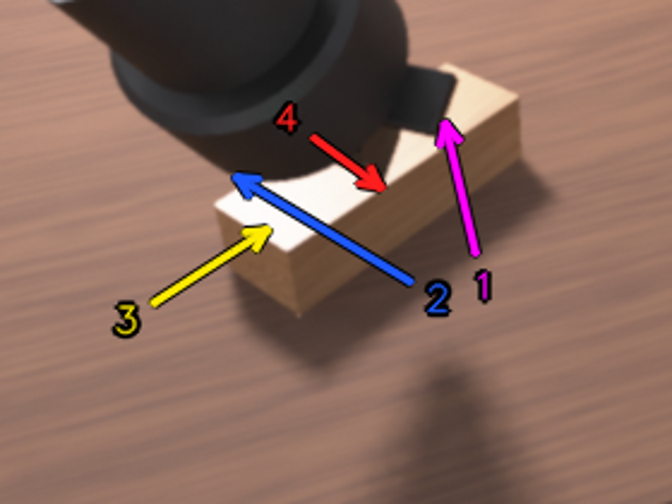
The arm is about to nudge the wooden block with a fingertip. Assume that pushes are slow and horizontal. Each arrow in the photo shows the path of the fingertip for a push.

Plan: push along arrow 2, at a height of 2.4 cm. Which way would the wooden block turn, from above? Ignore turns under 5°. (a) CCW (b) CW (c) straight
b
